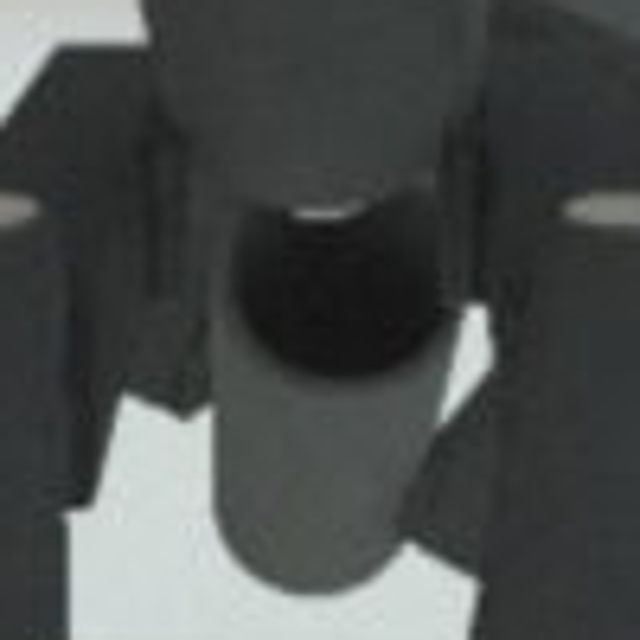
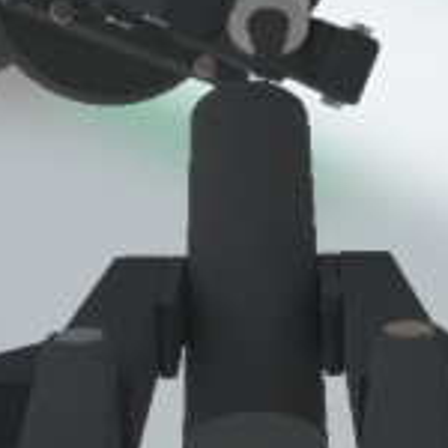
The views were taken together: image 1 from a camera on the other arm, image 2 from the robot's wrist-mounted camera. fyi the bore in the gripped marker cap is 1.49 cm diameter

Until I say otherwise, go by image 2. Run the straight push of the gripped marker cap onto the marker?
Not yet. Tilt the gripped marker cap's tail end 6° closer to the camera, pivoting on its leading end. Shift the gripped marker cap 2.8 mm right and 3.2 mm closer to the camera. Then slide it straight on.
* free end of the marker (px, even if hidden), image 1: [324, 155]
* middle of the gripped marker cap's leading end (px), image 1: [343, 269]
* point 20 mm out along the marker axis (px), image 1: [330, 244]
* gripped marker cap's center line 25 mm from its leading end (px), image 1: [328, 388]
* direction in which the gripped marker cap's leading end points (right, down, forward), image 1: [0.06, -0.45, -0.89]
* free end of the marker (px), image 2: [268, 54]
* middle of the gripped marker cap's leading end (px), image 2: [249, 121]
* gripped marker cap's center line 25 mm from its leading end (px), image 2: [252, 259]
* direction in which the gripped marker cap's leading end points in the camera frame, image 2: [-0.02, -0.76, 0.65]
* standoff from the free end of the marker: 11.3 mm
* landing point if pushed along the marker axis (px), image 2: [249, 72]
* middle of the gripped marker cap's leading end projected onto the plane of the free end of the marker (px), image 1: [341, 220]
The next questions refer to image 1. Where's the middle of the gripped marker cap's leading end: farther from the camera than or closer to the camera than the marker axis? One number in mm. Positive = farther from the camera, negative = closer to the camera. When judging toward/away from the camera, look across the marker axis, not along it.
-4.2
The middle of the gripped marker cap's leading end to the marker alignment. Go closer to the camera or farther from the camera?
farther
